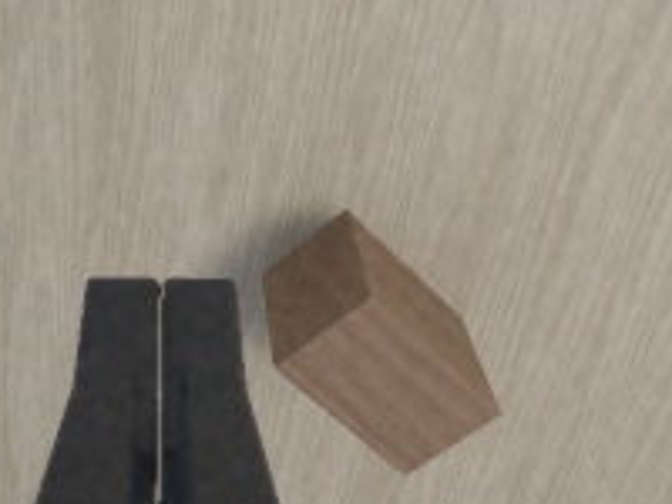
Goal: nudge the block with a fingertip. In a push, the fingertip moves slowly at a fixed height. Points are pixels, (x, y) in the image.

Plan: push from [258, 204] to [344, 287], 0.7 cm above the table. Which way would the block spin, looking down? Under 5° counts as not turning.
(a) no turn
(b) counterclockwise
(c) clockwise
a
